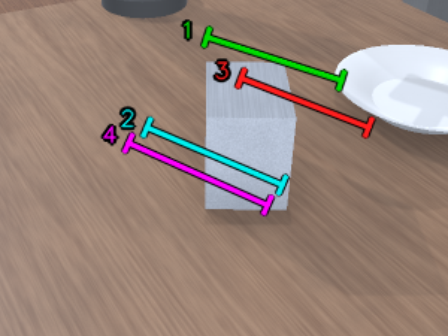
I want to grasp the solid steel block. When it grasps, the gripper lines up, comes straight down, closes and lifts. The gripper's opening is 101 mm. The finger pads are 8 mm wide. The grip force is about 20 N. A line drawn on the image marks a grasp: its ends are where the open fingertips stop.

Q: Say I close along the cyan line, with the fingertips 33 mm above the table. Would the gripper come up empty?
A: Yes.
